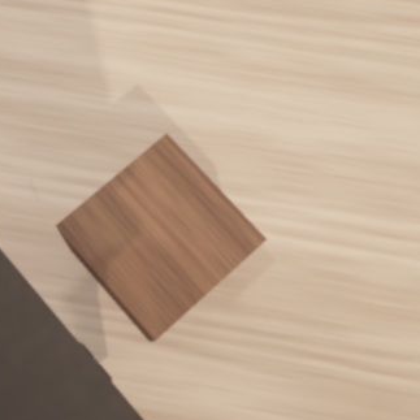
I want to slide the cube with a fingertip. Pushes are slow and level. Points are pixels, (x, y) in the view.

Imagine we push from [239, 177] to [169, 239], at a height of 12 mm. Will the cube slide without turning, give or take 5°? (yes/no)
yes
